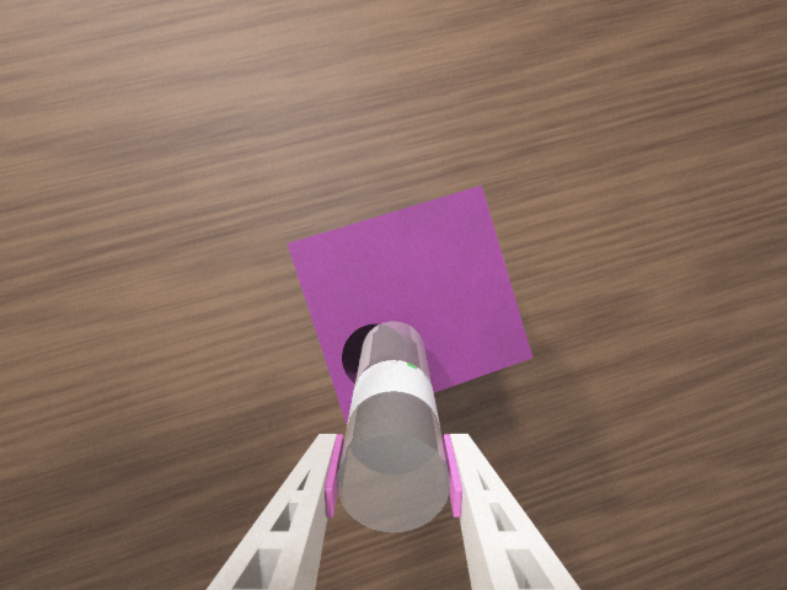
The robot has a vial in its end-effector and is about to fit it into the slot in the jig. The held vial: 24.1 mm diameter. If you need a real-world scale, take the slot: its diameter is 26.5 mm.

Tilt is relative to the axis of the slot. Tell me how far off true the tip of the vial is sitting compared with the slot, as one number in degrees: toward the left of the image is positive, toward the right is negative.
-7°
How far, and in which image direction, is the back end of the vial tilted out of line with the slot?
7° to the left
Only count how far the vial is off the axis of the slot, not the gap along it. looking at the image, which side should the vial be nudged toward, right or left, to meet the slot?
left
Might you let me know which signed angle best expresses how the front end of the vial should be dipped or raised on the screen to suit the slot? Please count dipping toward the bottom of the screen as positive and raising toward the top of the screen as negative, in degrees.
+13°
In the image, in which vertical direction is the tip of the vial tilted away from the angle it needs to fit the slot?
Up
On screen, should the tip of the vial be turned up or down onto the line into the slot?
down
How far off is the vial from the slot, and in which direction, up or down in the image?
3 mm up
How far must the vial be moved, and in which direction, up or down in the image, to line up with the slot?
3 mm down
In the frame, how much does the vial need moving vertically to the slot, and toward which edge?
3 mm, toward the bottom edge
